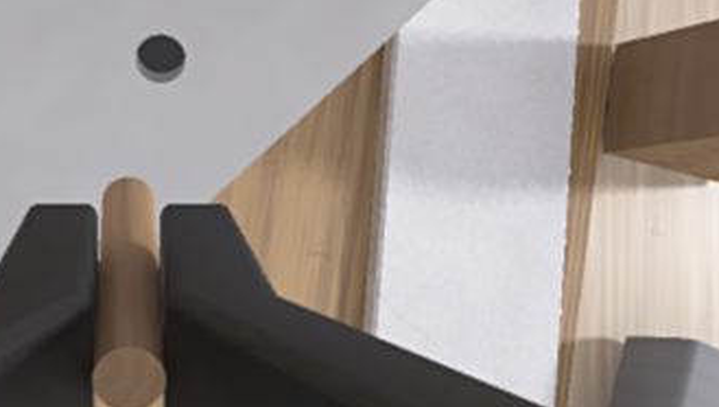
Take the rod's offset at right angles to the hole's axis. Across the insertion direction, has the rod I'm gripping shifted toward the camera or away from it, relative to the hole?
It has shifted away from the camera.

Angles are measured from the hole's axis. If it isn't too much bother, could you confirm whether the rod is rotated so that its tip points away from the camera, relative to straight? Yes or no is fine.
Yes

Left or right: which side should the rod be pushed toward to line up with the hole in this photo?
right

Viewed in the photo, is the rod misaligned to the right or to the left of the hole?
Left

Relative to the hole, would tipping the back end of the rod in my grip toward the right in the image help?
No

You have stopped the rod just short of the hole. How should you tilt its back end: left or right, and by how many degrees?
Left, 3°
